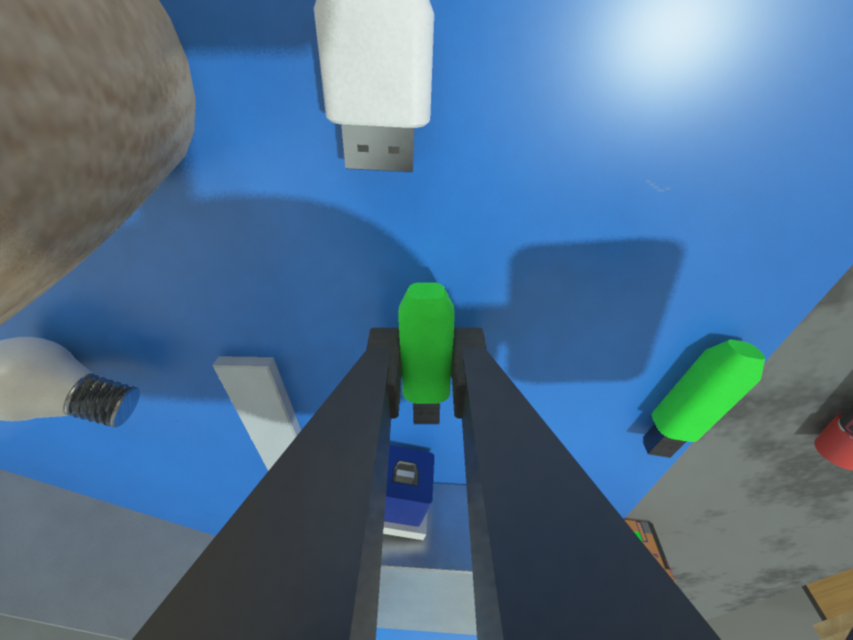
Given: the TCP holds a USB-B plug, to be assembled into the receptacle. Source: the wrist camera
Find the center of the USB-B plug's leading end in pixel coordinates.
(426, 415)
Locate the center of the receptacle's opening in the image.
(406, 472)
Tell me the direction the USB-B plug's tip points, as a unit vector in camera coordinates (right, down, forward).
[0.00, 0.79, 0.62]
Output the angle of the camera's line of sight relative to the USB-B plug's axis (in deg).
38.1
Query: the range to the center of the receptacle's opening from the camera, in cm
15.2 cm
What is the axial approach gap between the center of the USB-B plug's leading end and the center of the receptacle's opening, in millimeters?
34
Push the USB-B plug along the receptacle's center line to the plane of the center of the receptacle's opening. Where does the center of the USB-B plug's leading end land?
(406, 470)
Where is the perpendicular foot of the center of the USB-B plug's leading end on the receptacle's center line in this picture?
(426, 417)
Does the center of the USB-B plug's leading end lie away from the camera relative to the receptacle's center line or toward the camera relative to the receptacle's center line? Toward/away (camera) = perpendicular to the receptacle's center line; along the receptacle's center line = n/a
away
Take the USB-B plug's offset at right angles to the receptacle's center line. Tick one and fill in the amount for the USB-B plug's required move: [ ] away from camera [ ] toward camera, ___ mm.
Toward camera, 1 mm
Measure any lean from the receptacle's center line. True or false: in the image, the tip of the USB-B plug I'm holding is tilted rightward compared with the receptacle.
True
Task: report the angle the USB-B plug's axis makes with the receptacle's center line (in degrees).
12.8
